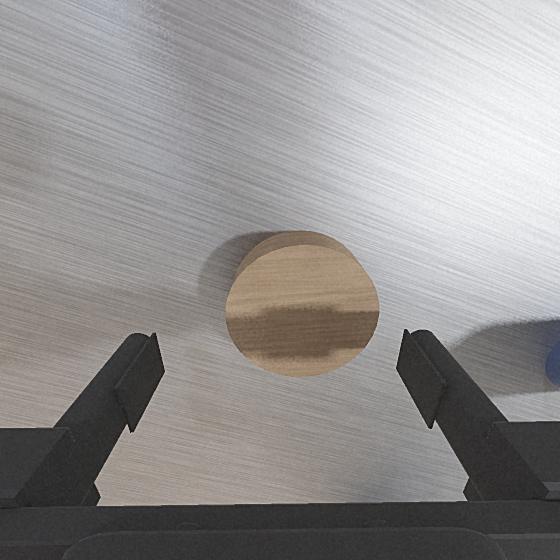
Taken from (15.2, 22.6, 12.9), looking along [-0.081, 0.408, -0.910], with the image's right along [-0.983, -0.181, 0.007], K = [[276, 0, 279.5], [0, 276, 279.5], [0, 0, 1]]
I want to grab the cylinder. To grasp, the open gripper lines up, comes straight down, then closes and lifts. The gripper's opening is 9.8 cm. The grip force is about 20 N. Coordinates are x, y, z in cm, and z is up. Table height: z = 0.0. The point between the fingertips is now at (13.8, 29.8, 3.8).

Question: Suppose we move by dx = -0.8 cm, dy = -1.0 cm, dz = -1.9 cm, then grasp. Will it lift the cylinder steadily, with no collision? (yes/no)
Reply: yes

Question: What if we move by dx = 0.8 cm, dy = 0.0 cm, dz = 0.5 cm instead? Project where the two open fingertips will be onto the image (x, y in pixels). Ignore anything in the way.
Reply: (135, 357) and (385, 354)
